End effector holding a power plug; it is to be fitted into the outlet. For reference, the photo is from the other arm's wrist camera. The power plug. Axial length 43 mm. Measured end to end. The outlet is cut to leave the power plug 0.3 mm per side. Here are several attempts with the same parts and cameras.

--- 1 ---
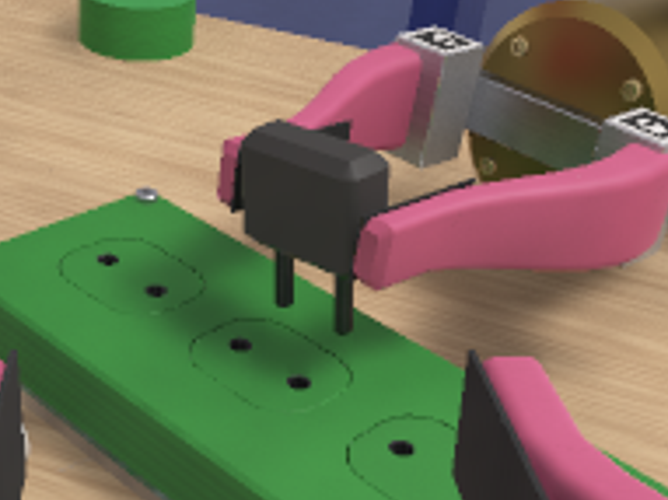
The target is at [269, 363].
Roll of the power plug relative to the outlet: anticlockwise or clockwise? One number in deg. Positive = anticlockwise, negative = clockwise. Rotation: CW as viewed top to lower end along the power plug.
-2
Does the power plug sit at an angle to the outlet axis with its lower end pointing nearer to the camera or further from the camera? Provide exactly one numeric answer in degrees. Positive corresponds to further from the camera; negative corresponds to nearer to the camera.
-3
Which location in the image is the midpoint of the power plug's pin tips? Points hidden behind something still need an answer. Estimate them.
[312, 317]
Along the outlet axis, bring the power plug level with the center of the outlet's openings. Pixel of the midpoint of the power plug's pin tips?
[309, 342]

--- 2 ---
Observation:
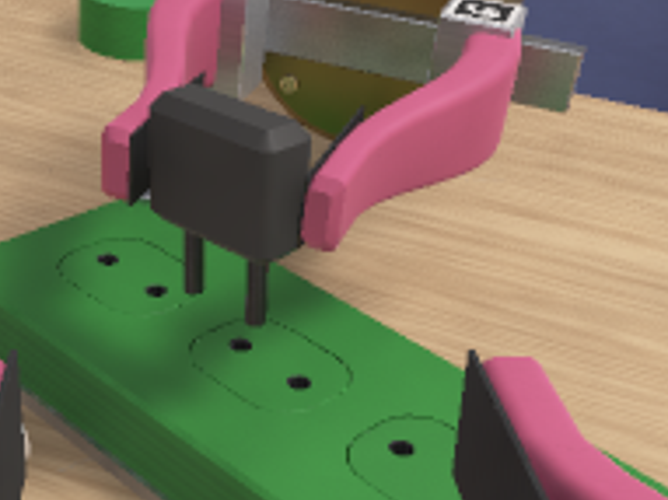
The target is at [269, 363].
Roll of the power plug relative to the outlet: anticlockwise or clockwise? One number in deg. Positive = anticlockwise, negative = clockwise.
-1
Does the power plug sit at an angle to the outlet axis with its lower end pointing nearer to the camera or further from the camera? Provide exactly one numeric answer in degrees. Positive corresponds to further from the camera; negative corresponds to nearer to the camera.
-4
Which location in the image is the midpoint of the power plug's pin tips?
[223, 307]
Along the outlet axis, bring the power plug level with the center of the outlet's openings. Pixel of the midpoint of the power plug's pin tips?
[216, 392]

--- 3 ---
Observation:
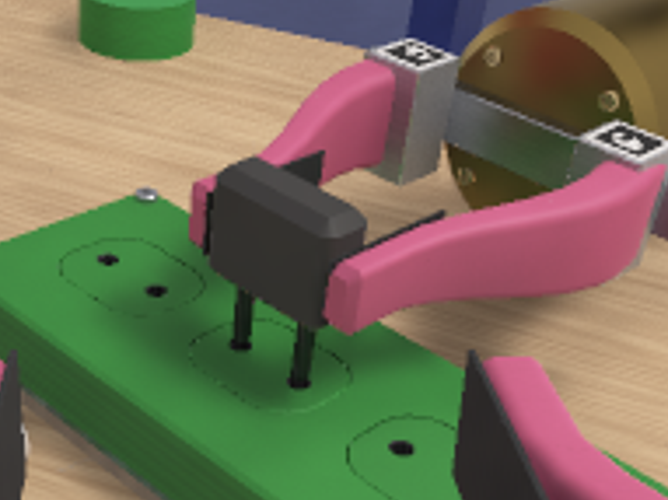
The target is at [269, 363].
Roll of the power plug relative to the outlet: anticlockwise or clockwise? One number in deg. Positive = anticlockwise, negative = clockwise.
0
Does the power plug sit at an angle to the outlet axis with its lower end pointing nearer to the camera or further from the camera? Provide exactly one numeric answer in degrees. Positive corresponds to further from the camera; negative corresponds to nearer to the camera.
0
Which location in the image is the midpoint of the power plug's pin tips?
[269, 357]
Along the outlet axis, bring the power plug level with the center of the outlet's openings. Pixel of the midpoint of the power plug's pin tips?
[269, 363]

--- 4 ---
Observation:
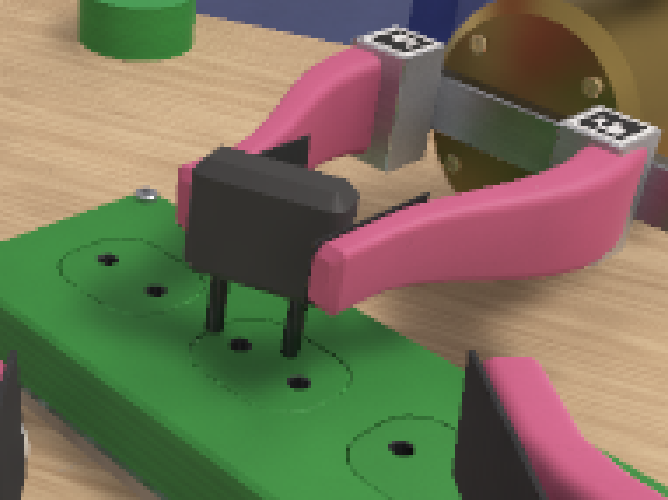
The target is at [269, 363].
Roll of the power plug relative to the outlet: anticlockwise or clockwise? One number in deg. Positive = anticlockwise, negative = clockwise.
24
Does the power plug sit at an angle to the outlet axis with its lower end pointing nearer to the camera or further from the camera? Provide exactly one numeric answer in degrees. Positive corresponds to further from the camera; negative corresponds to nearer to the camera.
-2
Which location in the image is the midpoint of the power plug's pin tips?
[251, 342]
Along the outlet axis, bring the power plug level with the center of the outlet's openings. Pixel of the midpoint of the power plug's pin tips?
[250, 351]

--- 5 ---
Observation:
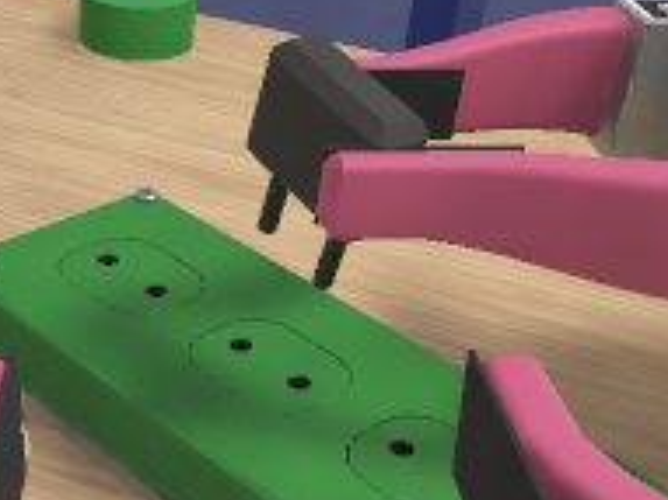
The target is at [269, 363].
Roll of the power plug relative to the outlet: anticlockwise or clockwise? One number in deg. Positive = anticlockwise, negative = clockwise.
-6
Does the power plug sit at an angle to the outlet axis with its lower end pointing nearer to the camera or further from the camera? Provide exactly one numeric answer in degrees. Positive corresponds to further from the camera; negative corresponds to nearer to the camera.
9
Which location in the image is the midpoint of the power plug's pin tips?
[293, 256]
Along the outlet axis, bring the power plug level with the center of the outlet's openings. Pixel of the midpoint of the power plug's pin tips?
[278, 374]
